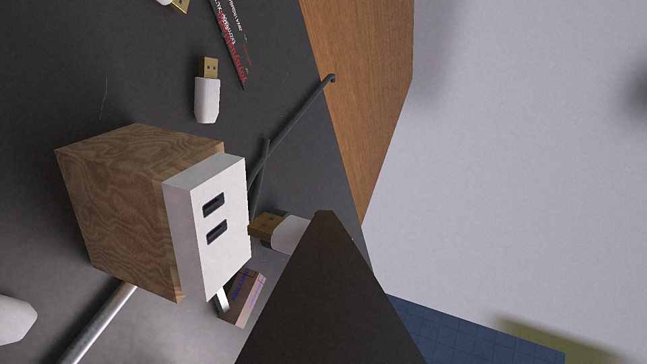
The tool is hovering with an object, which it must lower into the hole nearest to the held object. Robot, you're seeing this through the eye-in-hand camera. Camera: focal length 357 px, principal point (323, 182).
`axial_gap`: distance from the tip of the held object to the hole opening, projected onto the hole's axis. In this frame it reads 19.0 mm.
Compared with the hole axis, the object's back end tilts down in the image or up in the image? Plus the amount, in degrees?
1° down
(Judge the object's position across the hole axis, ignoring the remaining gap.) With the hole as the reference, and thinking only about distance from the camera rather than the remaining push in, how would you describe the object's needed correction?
Closer to the camera
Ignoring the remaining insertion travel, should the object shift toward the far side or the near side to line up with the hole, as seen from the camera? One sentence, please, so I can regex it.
It should shift toward the near side.
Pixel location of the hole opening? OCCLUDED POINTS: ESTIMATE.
(213, 204)
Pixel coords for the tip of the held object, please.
(255, 222)
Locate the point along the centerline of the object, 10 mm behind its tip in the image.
(277, 229)
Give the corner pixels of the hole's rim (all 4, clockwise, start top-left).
(202, 206), (222, 192), (224, 202), (204, 217)
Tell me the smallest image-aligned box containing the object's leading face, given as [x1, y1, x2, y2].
[246, 211, 264, 235]
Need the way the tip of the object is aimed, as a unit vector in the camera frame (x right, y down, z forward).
[-0.91, -0.23, 0.35]
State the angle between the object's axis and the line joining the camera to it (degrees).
61
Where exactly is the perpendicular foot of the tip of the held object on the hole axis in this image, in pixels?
(253, 216)
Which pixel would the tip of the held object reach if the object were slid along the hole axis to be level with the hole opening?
(217, 211)
